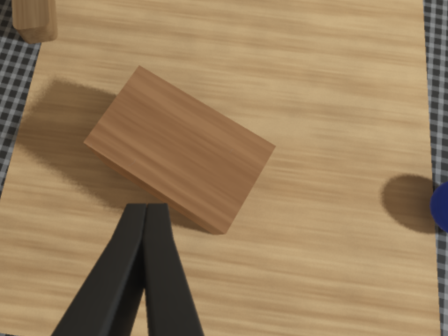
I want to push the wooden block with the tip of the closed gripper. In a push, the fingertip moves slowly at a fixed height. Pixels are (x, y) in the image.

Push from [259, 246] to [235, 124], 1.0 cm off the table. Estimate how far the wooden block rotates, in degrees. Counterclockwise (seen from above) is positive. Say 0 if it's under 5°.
26

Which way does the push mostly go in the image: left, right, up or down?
up
